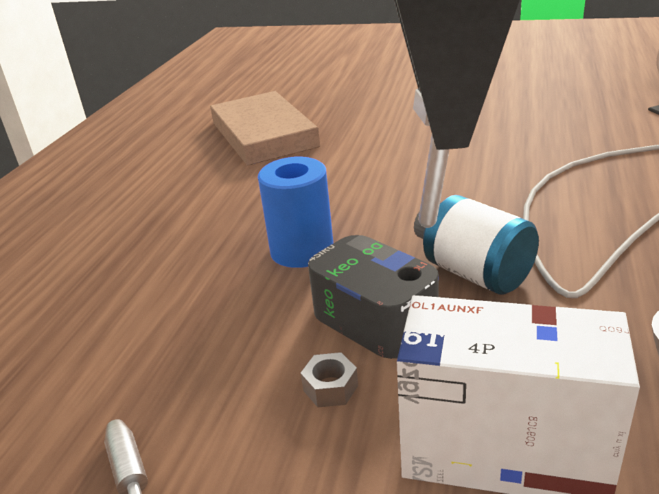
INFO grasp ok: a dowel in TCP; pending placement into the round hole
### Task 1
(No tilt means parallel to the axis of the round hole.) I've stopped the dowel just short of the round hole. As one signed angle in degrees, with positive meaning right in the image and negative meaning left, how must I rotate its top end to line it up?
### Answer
-7.8°
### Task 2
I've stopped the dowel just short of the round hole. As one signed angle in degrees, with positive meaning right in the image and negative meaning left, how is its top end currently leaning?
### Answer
7.8°
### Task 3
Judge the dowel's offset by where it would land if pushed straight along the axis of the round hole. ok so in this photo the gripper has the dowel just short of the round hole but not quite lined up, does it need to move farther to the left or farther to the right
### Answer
farther to the left
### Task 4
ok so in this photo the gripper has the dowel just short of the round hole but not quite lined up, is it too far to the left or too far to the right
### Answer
too far to the right
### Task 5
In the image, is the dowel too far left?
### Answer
No
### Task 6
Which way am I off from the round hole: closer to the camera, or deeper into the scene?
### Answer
Closer to the camera.
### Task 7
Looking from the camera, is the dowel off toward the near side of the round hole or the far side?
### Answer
Near side
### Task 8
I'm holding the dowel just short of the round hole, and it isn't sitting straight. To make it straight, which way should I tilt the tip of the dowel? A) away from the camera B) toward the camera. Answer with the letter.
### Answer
B
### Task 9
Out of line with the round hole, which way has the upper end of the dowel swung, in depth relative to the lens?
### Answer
Toward the lens
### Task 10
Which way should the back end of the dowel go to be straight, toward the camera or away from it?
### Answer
Away from the camera, by 6.8°.
